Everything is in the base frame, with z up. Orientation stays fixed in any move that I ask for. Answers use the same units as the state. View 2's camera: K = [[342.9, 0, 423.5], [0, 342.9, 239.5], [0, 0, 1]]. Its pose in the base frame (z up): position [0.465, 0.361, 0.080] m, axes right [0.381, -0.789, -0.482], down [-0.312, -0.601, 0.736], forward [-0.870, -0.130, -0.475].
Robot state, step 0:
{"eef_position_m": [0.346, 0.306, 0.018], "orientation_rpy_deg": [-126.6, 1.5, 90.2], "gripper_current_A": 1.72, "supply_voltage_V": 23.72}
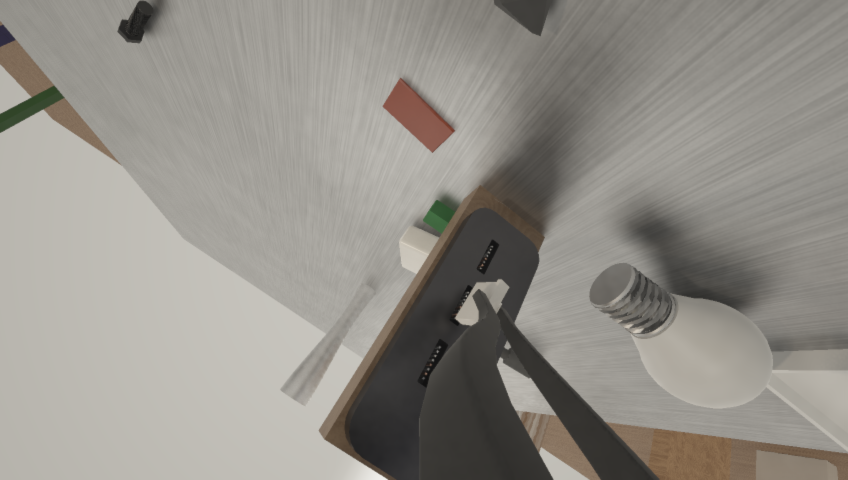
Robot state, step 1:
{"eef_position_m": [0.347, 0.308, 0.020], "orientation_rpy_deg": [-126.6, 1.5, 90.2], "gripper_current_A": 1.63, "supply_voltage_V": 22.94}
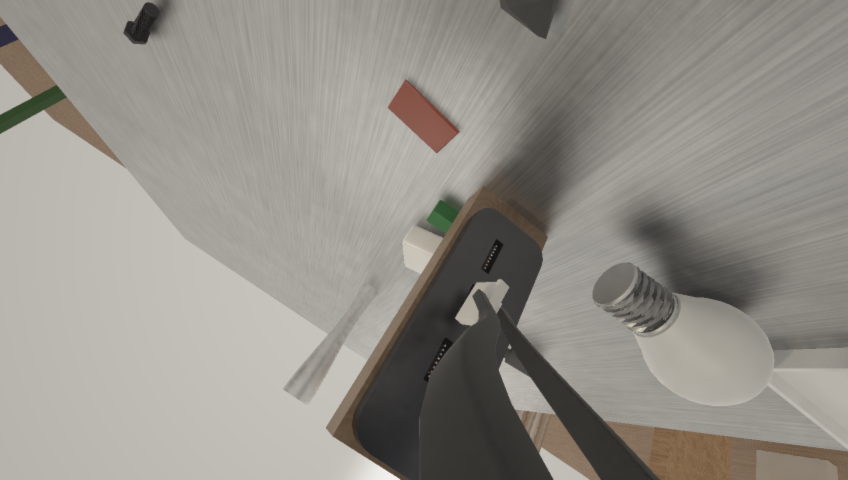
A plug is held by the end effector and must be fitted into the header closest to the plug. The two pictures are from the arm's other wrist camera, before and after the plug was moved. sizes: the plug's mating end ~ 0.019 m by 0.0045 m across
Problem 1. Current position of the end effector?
[0.347, 0.308, 0.020]
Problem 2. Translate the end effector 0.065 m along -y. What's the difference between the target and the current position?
[0.000, -0.065, 0.000]
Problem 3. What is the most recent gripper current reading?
1.63 A
